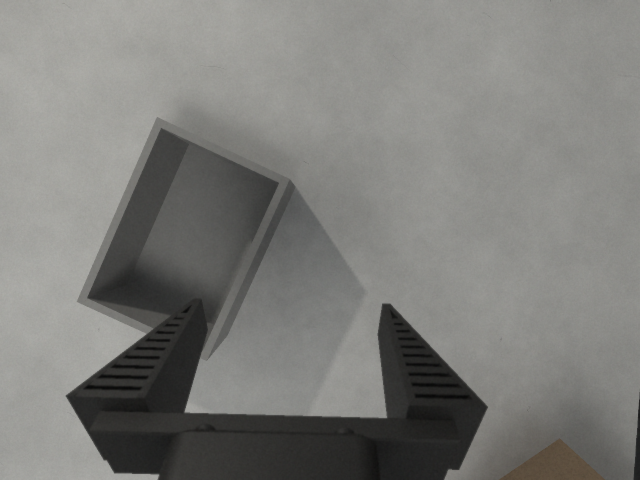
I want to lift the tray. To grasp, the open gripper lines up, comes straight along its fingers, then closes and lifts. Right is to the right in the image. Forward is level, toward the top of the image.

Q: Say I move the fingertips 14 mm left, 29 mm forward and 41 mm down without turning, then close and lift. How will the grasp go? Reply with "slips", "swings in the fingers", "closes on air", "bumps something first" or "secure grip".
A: closes on air
